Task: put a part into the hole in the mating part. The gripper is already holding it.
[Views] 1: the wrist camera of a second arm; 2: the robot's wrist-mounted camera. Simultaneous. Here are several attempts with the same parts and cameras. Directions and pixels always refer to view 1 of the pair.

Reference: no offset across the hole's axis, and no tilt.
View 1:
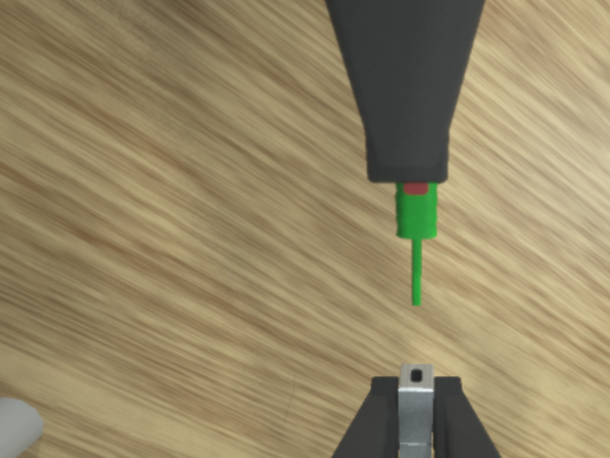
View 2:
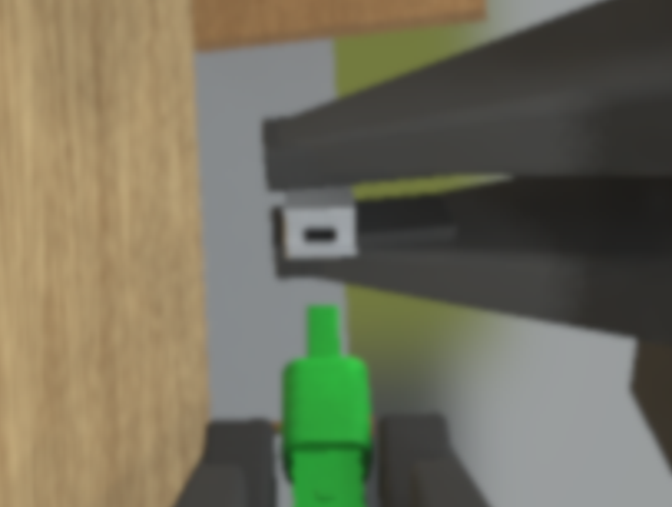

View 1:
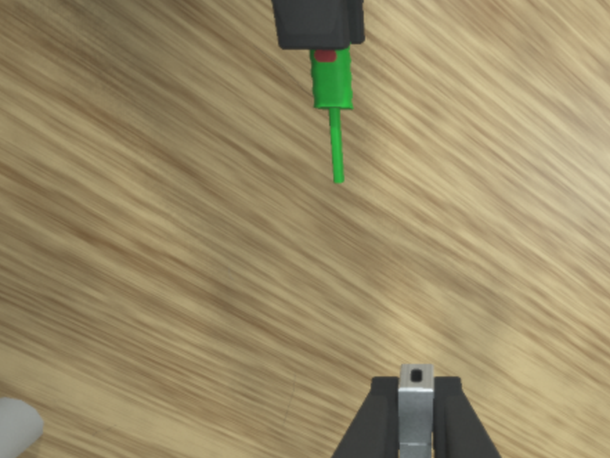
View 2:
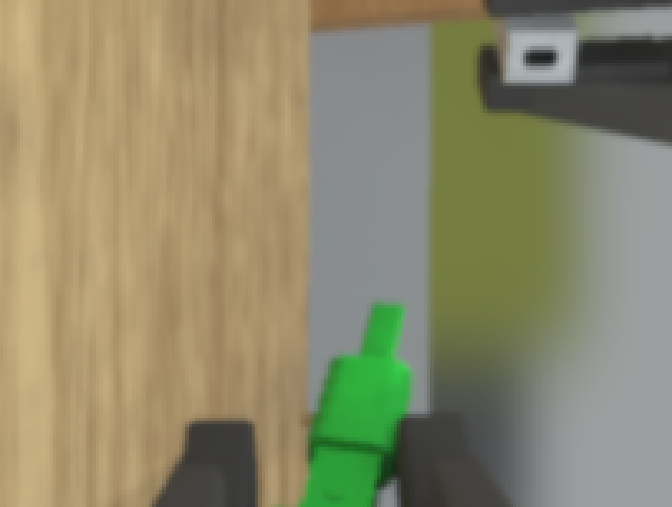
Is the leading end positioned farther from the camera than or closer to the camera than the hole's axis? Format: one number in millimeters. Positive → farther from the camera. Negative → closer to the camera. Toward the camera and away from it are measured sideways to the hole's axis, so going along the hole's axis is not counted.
+21
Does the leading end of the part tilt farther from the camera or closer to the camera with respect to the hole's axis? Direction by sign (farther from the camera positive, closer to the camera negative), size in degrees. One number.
-7
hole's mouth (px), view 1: (416, 375)
